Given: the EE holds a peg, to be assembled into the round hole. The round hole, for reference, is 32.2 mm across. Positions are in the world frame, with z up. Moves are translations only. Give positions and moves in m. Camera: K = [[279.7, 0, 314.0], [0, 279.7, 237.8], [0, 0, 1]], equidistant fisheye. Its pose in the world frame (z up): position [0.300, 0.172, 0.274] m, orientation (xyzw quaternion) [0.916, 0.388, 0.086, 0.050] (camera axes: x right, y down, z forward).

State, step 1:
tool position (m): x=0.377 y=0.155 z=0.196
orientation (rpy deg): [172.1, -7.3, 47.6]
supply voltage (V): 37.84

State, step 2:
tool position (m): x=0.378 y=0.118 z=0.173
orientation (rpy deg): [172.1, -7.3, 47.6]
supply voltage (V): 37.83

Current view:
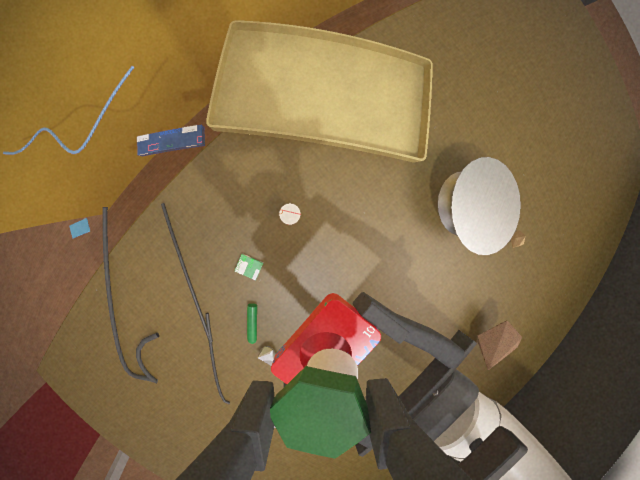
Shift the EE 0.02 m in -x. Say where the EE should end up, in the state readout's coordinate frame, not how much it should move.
x=0.358 y=0.118 z=0.173
